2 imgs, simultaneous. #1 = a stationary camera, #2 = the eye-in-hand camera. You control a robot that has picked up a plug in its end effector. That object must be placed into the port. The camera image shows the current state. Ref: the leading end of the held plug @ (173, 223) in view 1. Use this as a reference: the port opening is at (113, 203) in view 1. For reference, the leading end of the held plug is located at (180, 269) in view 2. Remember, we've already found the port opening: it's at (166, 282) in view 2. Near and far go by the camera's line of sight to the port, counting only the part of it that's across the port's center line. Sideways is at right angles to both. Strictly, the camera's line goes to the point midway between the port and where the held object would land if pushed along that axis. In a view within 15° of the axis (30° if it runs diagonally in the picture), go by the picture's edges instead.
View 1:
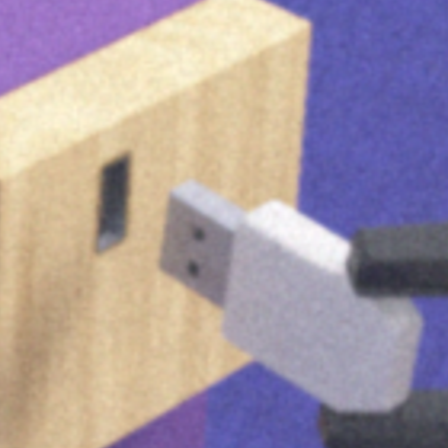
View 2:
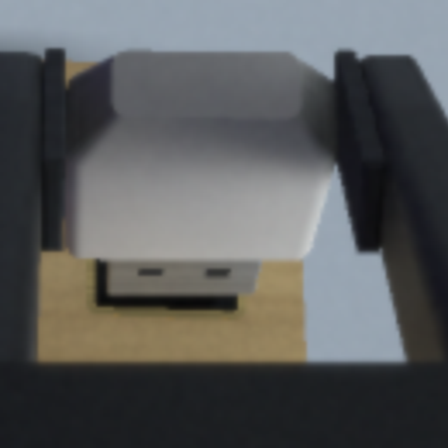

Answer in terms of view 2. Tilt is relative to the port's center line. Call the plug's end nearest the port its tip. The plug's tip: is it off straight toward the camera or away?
Away, by 2°.
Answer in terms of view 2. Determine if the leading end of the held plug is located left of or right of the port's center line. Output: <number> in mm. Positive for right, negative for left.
0.7
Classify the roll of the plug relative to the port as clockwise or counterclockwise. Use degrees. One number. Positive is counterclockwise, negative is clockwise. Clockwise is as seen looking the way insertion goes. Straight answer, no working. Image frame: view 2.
0
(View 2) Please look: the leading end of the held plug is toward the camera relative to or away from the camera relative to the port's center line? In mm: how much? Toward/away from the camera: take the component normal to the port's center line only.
Toward, 1.8 mm
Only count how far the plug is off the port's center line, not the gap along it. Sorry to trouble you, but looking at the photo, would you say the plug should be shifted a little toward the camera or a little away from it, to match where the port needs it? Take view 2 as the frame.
away
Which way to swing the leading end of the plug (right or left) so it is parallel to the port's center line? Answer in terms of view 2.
Left
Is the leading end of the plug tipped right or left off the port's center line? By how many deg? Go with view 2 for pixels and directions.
Right, 4 degrees
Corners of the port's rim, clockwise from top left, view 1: (102, 167), (128, 154), (123, 237), (98, 251)
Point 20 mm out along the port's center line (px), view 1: (233, 265)
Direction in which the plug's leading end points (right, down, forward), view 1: [-0.75, -0.45, 0.48]
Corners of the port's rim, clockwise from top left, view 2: (94, 253), (236, 258), (238, 311), (94, 307)
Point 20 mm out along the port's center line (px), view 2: (199, 195)
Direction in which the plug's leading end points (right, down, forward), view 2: [-0.03, 0.44, 0.90]
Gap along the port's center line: 8.5 mm
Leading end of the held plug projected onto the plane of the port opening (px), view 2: (166, 303)
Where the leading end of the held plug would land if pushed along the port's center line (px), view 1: (123, 197)
